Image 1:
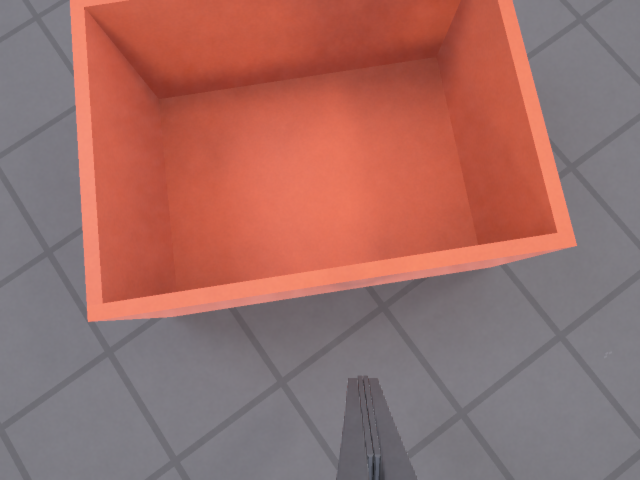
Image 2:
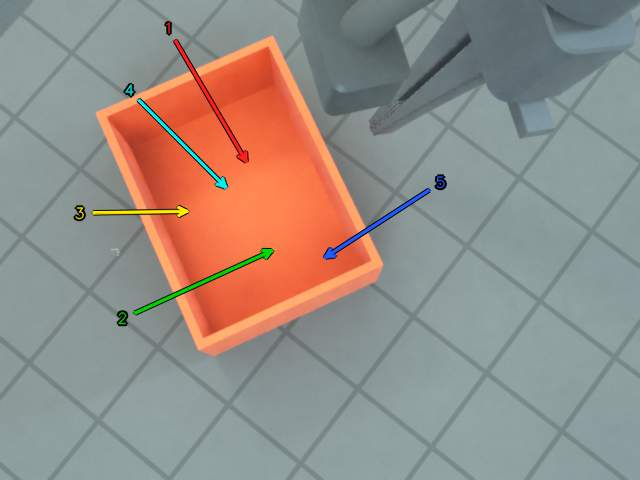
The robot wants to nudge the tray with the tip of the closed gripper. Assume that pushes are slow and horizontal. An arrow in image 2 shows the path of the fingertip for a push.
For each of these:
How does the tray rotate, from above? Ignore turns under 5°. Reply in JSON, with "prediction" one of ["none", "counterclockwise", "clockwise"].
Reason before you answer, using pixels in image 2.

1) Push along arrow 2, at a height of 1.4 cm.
Center of mass: [243, 203]
Path: [135, 312] to [271, 250]
Looking along the push, its line passes 2.7 cm right of the center of mass.
Pushing on the right turns it counterclockwise.
Answer: {"prediction": "counterclockwise"}
